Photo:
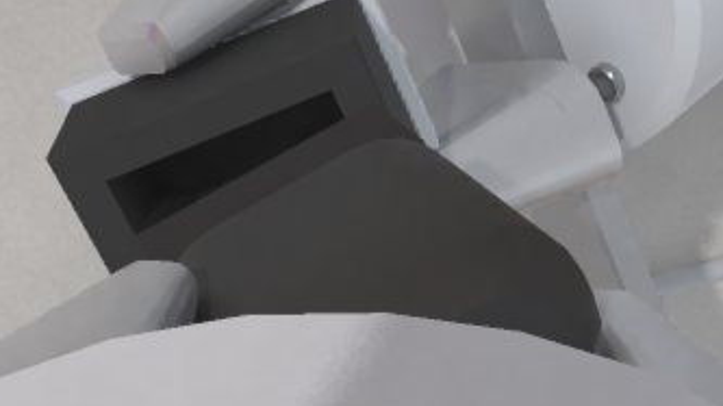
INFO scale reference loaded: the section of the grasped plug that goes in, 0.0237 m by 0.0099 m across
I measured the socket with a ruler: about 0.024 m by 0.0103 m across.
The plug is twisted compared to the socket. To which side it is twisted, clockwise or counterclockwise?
Counterclockwise
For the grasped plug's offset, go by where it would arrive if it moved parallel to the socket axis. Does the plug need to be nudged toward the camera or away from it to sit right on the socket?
Away from it
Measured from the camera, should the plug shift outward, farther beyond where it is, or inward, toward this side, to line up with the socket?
Outward
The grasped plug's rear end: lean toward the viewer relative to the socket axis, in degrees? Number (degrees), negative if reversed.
8.5
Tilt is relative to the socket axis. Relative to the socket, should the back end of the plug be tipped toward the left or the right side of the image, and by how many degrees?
Toward the left side, 12.5 degrees
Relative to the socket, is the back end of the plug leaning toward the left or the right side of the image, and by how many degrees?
Toward the right side, 12.5 degrees
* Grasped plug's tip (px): (282, 214)
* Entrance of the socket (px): (240, 180)
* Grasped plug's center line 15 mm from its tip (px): (320, 260)
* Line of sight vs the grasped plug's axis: 18.6 degrees
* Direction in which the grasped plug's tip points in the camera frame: [-0.35, -0.29, 0.89]
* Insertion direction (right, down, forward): [-0.12, -0.41, 0.91]
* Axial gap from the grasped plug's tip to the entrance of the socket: 17 mm
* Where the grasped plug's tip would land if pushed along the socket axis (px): (288, 151)
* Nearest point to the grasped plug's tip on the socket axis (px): (230, 246)
